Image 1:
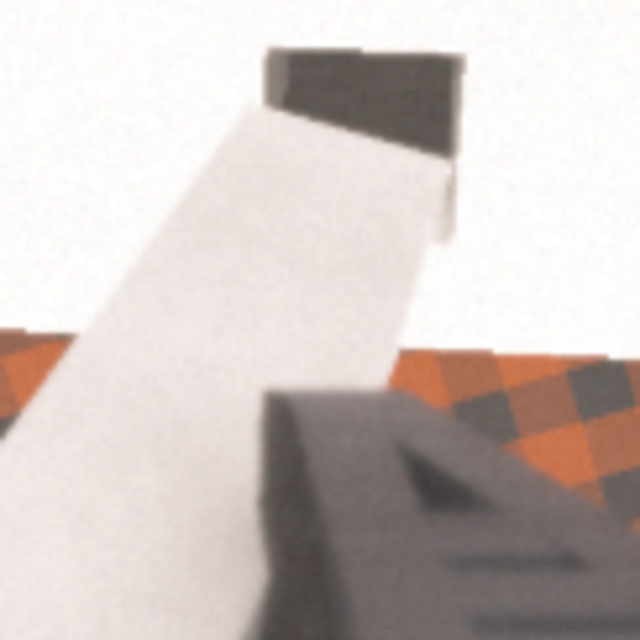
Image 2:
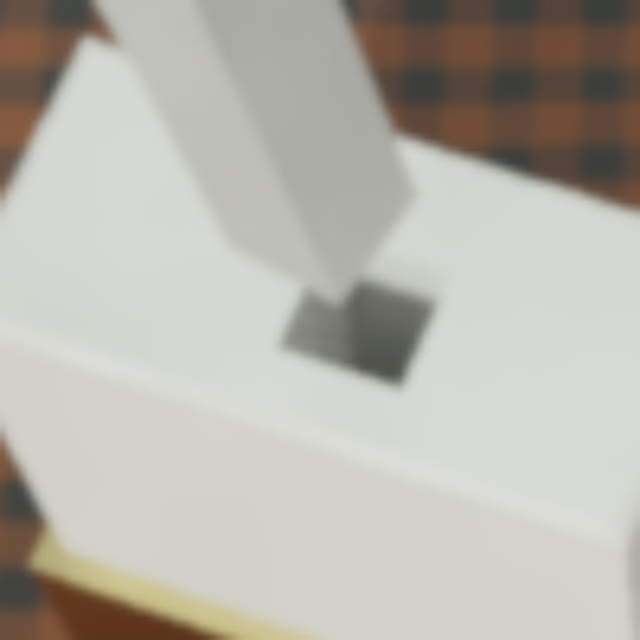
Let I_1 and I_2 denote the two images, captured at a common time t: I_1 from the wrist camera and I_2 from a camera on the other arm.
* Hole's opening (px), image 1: (360, 147)
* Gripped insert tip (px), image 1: (324, 229)
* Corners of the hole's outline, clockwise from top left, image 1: (263, 45), (466, 52), (454, 247), (257, 239)
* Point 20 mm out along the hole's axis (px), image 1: (350, 263)
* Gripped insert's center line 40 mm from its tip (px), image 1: (152, 542)
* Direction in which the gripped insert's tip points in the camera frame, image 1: [0.25, -0.40, 0.88]
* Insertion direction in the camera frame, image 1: [0.13, -0.41, 0.90]
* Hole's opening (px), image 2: (364, 311)
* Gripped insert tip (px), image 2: (324, 224)
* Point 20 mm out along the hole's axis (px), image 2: (333, 187)
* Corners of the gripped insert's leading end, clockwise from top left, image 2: (308, 143), (420, 199), (340, 307), (229, 249)
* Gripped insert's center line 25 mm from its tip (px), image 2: (235, 35)
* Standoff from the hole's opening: 13.9 mm
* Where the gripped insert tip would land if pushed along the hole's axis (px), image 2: (346, 308)
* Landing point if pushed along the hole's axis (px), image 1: (333, 151)

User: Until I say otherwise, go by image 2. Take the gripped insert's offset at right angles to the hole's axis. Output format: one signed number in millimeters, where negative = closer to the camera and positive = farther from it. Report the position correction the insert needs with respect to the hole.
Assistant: -0.6

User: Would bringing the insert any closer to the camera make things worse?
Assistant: No

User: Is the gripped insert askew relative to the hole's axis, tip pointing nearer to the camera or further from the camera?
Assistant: Nearer

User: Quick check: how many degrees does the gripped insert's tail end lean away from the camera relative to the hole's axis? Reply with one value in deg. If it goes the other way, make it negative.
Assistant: 4

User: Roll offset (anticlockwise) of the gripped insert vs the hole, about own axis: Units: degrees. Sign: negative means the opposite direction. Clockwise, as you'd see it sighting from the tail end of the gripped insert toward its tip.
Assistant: -12

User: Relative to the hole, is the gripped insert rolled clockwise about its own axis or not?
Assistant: Yes

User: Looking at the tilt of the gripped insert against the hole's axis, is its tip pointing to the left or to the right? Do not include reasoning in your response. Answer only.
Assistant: Right

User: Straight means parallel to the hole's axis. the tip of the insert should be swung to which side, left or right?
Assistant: left
